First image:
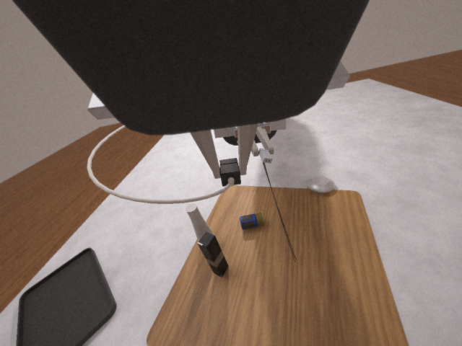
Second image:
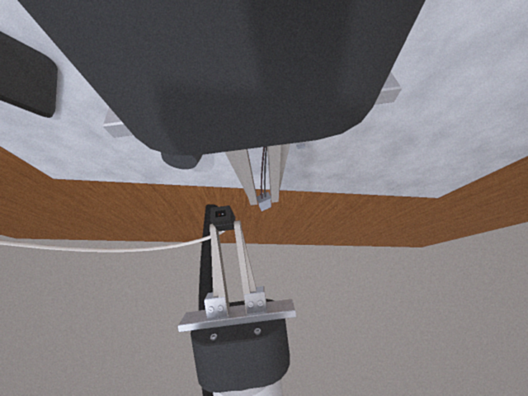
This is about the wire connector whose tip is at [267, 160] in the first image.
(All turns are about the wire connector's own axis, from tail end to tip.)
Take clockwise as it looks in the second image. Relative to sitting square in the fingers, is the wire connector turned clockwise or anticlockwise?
anticlockwise

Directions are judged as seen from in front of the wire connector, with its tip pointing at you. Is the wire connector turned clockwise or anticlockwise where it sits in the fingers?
clockwise

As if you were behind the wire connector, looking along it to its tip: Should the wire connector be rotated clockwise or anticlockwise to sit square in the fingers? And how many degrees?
clockwise, 18 deg

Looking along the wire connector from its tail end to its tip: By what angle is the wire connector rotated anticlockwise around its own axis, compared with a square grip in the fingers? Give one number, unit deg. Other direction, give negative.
18
